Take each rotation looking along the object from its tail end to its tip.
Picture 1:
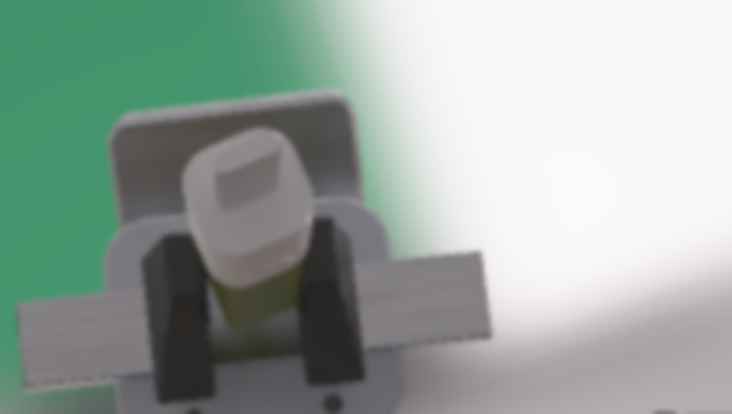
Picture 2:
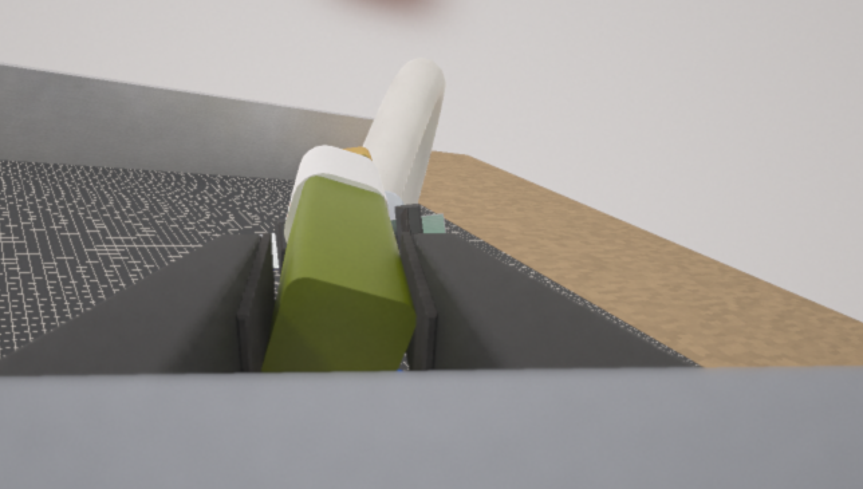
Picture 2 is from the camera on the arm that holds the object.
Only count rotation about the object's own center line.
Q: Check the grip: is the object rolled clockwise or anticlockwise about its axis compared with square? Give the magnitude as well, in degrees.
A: 17 degrees clockwise
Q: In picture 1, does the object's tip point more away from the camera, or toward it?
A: toward
